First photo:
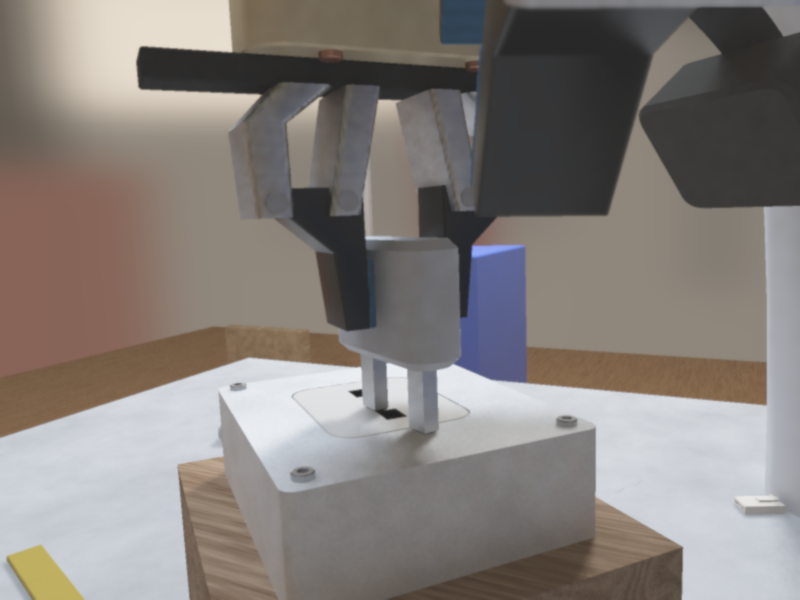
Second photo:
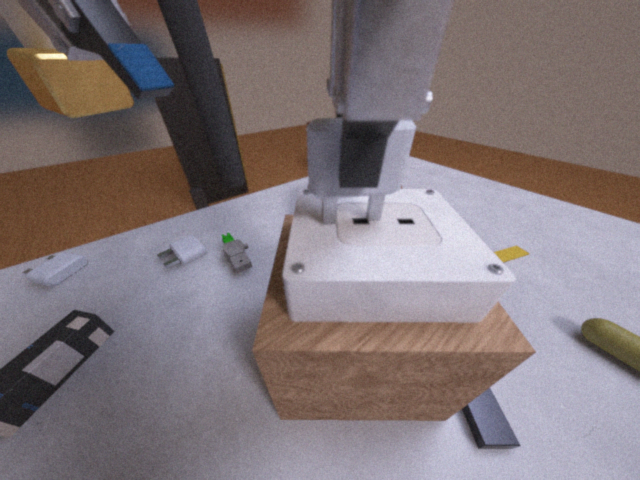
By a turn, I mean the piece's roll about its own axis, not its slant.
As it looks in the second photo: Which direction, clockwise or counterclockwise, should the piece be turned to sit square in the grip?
clockwise
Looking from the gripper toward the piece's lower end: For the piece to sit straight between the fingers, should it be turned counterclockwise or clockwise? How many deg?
clockwise, 8°
